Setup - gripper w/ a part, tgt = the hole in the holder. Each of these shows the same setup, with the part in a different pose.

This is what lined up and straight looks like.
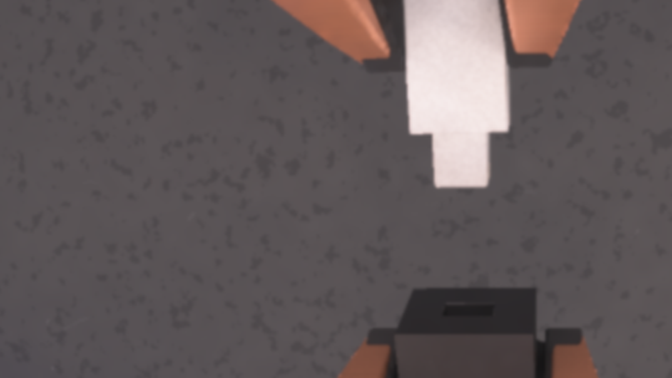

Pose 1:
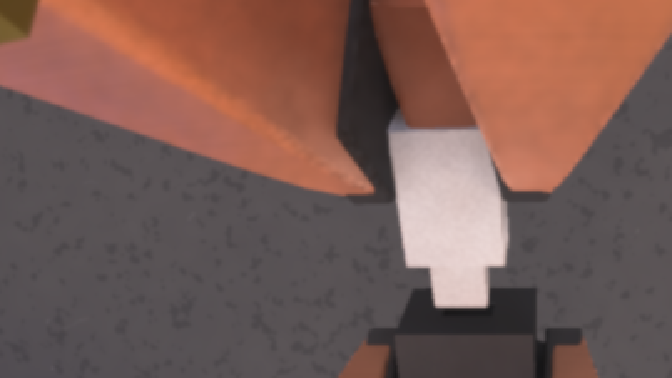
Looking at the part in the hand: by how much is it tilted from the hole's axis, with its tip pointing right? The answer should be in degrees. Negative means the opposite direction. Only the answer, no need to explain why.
2
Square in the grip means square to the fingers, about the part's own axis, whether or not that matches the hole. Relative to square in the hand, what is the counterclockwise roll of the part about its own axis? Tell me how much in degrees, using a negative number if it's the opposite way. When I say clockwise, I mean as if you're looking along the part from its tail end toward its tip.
0
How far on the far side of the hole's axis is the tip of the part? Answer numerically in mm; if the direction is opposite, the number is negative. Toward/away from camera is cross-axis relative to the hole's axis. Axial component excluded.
-6.9
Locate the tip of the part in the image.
(462, 297)
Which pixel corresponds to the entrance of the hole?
(469, 309)
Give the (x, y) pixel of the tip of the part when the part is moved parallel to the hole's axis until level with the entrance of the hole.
(464, 327)

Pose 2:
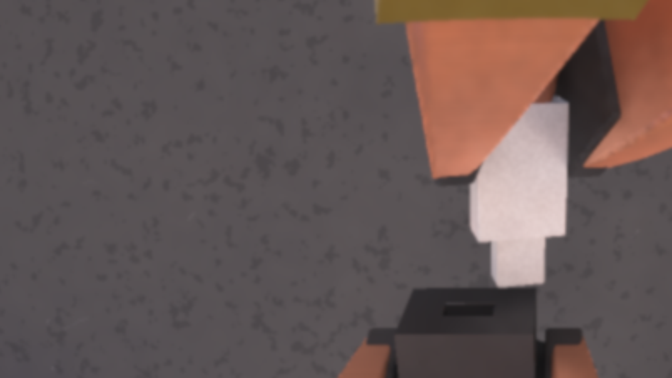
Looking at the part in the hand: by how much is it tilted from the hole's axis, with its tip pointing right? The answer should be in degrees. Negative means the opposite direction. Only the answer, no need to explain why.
-1
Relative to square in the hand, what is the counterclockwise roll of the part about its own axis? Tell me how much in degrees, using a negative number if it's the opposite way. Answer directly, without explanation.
0
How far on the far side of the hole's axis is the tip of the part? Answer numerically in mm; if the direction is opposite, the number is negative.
5.0
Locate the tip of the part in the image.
(517, 280)
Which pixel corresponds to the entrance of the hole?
(469, 309)
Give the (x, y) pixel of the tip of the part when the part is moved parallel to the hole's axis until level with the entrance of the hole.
(517, 295)

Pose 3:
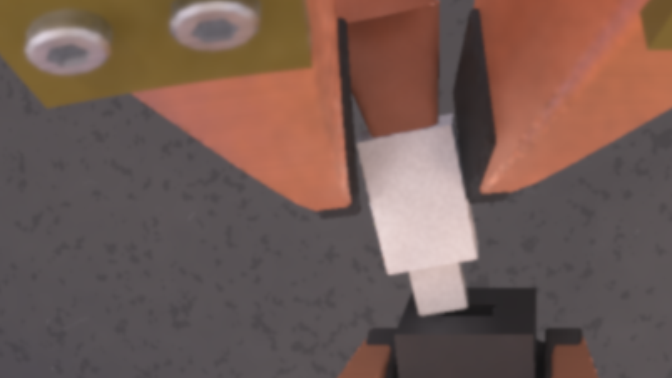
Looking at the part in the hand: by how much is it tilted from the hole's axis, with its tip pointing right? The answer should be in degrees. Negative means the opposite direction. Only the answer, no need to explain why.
8
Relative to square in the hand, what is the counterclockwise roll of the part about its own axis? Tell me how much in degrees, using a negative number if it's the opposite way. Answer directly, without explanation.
-9
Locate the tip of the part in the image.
(444, 305)
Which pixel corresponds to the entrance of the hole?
(469, 309)
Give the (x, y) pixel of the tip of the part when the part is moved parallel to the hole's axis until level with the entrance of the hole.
(444, 309)

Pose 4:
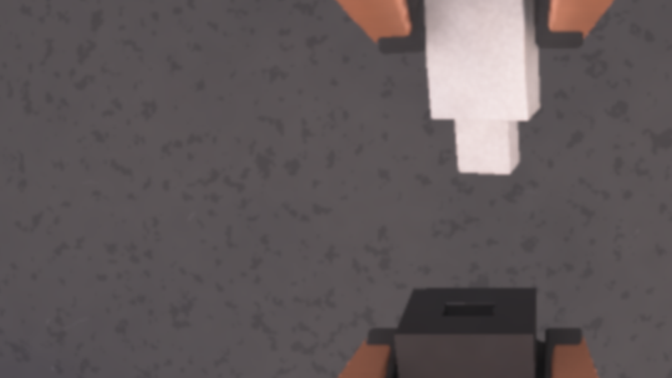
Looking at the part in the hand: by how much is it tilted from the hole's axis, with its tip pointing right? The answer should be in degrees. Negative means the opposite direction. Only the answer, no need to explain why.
2
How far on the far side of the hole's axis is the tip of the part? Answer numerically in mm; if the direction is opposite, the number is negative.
-3.3
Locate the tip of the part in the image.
(489, 167)
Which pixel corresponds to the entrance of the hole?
(469, 309)
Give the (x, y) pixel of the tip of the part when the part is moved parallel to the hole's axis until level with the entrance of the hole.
(494, 316)

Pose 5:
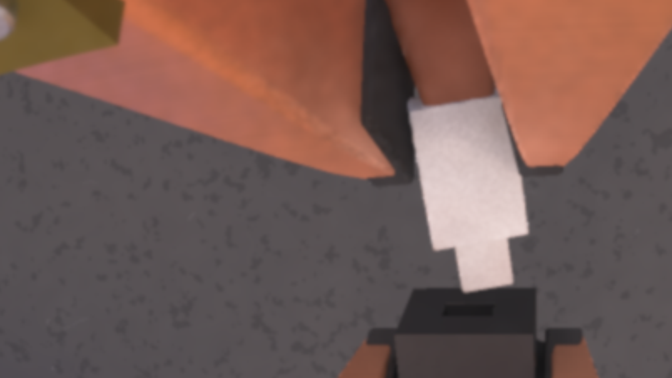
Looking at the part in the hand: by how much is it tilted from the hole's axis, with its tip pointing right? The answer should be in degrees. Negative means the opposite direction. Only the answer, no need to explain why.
6
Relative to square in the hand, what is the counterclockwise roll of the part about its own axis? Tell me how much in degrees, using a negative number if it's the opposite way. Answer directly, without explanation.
11
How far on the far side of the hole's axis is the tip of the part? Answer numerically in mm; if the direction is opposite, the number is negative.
-2.8
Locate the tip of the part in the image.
(486, 281)
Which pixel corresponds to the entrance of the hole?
(469, 309)
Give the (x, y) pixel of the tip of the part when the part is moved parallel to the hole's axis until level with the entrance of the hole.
(488, 315)

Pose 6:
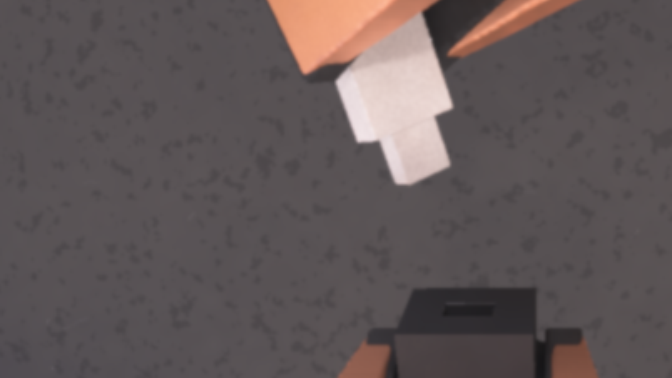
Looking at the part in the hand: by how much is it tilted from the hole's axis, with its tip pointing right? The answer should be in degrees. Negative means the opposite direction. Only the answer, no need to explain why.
16
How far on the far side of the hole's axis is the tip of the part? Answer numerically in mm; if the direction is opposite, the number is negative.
4.9
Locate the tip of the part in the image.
(423, 174)
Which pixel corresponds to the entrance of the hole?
(469, 309)
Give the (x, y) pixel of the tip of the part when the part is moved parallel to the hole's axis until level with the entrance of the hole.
(431, 300)

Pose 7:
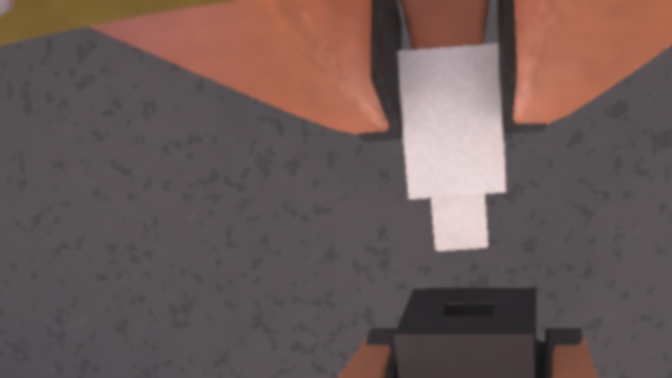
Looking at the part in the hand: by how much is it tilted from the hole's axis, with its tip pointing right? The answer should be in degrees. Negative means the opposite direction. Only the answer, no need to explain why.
2
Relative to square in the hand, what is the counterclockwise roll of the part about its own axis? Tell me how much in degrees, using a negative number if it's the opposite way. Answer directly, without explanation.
0
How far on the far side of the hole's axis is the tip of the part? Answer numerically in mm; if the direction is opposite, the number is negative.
-3.6
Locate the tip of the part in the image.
(462, 244)
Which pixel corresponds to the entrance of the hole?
(469, 309)
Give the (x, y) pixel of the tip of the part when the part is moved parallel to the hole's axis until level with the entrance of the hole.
(465, 318)
